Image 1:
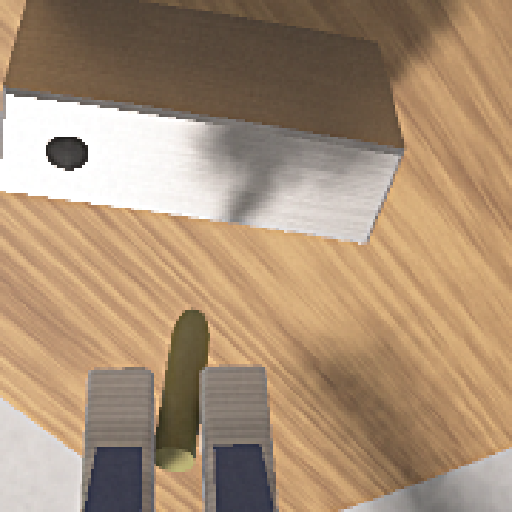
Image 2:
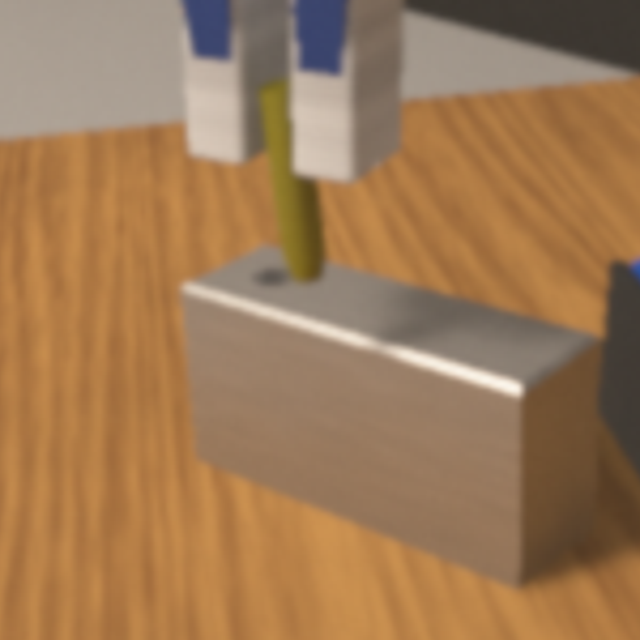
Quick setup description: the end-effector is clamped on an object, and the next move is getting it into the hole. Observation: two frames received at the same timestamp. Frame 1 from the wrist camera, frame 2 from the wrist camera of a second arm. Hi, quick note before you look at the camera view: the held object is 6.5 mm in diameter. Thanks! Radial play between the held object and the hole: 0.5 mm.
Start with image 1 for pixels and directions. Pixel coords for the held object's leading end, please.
[193, 317]
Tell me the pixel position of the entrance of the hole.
[67, 152]
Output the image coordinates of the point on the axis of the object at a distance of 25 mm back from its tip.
[176, 438]
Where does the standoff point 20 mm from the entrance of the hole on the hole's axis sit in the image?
[53, 236]
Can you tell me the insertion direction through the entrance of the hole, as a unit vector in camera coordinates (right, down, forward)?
[0.06, -0.73, 0.68]
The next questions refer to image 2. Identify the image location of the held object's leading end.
[308, 278]
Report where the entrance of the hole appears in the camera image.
[274, 277]
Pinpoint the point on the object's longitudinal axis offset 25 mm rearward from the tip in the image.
[284, 112]
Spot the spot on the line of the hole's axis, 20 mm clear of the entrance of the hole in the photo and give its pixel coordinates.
[267, 163]
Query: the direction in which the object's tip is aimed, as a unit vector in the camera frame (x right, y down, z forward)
[0.17, 0.92, 0.36]
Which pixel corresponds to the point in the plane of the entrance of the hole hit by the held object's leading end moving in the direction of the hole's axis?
[312, 360]
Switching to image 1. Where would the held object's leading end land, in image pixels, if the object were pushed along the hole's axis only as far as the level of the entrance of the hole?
[193, 261]
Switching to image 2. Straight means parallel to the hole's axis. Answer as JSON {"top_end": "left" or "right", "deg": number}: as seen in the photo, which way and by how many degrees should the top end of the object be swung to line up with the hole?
{"top_end": "right", "deg": 5}
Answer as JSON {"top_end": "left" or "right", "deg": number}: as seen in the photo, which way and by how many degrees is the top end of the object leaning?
{"top_end": "left", "deg": 5}
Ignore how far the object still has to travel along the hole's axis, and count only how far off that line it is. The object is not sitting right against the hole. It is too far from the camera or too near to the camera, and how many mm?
Too near to the camera, by 32 mm.
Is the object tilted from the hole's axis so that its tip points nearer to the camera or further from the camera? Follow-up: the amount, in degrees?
Nearer, 2°
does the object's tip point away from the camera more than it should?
no
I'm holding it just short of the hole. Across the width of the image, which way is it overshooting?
To the right.
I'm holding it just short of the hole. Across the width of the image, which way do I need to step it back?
To the left.
